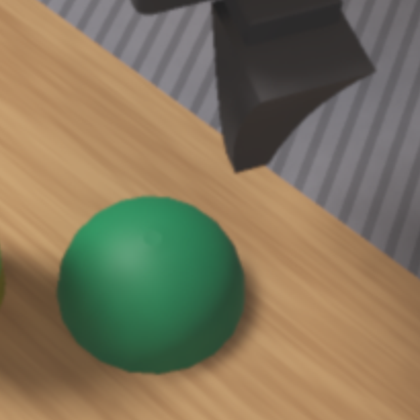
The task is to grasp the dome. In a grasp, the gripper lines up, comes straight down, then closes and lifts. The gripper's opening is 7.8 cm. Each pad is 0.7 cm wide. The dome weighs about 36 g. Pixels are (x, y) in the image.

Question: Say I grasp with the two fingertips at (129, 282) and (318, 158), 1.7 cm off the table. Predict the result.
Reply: A finger hits the dome on the way in.
